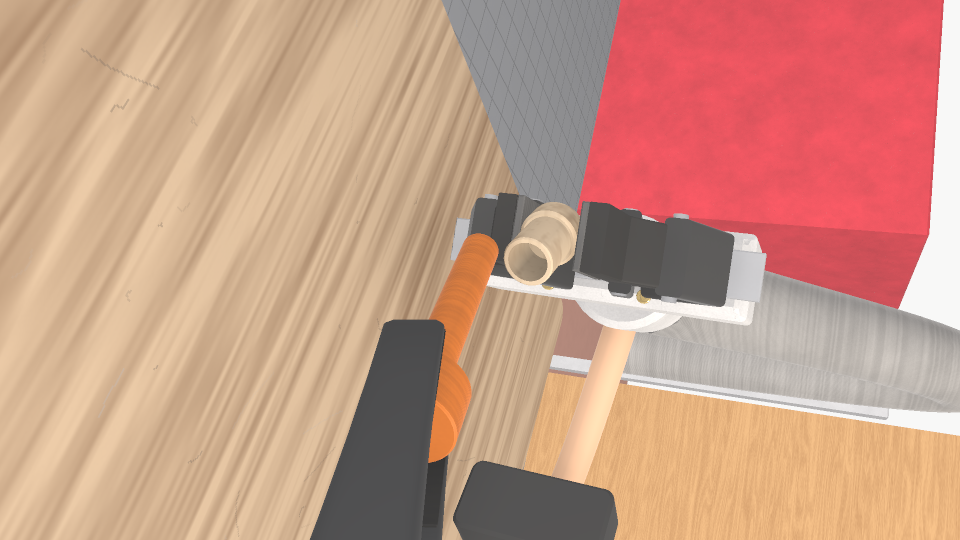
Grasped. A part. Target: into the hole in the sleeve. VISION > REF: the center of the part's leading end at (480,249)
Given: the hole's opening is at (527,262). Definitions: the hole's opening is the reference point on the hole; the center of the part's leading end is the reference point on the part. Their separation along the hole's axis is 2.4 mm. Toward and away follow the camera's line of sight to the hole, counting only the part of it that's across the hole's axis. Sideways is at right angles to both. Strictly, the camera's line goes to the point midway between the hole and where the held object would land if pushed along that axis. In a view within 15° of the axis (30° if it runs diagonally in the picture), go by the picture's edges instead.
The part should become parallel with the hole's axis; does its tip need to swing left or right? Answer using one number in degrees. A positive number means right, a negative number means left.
13
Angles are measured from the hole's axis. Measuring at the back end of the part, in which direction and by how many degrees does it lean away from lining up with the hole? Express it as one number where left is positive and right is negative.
-13°
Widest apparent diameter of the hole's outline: 42 px
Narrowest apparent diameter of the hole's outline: 36 px
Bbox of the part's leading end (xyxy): [462, 233, 498, 264]
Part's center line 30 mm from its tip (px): (452,316)
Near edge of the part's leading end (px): (491,237)
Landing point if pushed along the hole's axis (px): (484,246)
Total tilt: 13 degrees
